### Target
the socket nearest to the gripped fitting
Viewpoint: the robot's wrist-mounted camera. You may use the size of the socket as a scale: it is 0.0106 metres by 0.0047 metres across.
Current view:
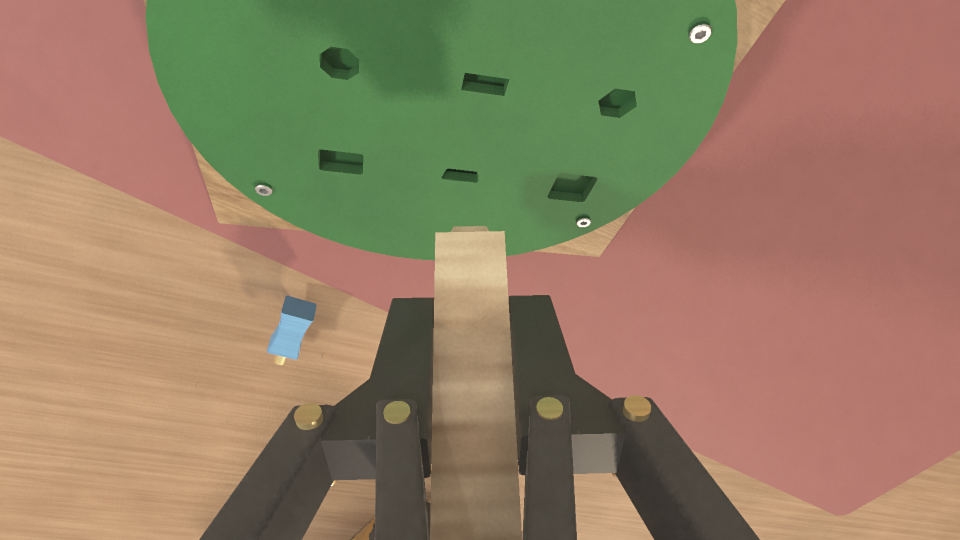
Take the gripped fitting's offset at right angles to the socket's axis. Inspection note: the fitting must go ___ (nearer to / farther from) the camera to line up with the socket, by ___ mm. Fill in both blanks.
Farther from, 9.4 mm

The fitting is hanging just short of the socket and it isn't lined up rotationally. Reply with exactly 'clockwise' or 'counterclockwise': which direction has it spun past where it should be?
counterclockwise

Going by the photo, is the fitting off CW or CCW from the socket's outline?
It's off 11° CCW.

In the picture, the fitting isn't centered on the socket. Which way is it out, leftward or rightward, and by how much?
Rightward, 2.2 mm

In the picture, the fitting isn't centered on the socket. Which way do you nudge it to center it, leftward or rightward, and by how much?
Leftward, 2.2 mm

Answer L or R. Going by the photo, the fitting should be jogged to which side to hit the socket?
L
